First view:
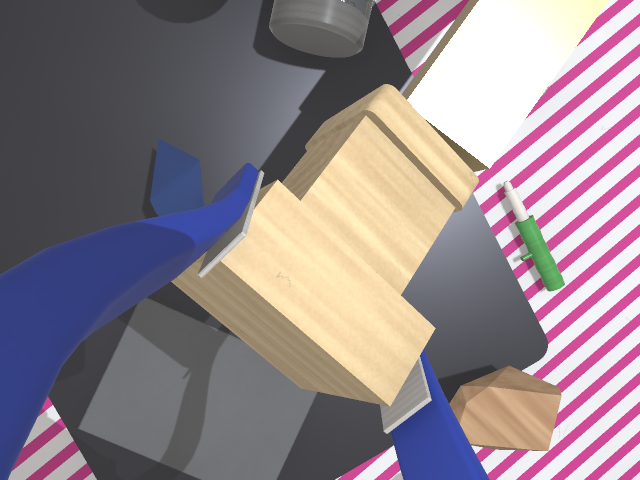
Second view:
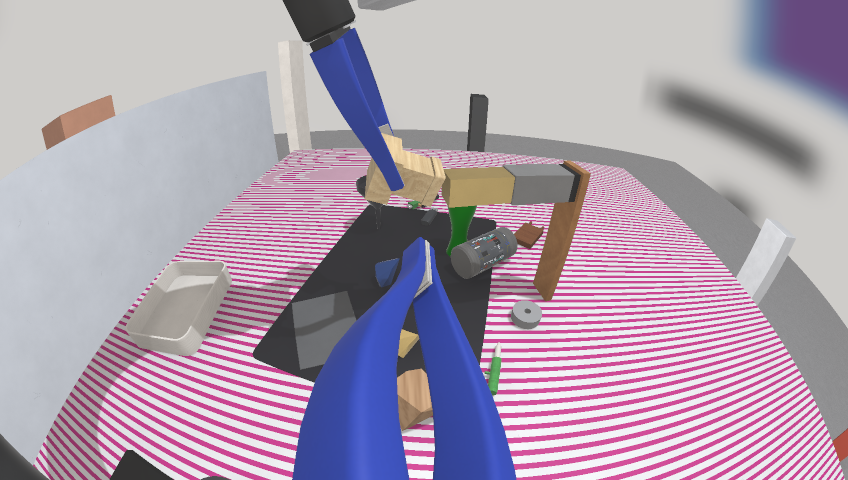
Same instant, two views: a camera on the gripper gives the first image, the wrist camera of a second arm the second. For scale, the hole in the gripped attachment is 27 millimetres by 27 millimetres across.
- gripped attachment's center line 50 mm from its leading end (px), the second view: (379, 166)
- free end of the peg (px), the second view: (445, 187)
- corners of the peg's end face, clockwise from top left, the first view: (381, 121), (404, 103), (489, 168), (454, 176)
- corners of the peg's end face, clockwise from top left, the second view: (442, 169), (450, 180), (449, 207), (441, 194)
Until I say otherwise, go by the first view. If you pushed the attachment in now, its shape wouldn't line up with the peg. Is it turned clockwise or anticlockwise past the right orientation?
It's turned clockwise past it.
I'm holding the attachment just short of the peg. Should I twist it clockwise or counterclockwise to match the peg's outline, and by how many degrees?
Counterclockwise, 12 degrees.
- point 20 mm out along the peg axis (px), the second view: (422, 189)
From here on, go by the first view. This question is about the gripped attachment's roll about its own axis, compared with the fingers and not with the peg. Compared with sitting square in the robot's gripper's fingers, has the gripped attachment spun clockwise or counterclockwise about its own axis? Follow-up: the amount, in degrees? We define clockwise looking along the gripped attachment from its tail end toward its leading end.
0 deg
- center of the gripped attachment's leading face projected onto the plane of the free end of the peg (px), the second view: (443, 182)
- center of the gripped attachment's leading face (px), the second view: (435, 182)
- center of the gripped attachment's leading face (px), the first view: (396, 150)
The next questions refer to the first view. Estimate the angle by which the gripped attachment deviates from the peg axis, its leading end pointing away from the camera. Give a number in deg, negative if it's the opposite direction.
20
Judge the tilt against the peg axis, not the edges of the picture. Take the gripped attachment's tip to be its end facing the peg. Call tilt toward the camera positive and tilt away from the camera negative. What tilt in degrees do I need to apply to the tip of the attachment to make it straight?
+20°
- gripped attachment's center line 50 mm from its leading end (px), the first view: (282, 312)
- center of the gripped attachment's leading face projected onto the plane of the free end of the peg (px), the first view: (414, 126)
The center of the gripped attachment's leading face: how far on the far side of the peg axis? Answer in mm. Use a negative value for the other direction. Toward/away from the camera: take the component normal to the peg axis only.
-3.6
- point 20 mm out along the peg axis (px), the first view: (385, 207)
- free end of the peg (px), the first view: (431, 143)
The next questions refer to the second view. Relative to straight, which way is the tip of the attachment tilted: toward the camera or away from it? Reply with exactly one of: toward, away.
away
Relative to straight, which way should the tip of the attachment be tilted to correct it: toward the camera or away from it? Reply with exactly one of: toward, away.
toward
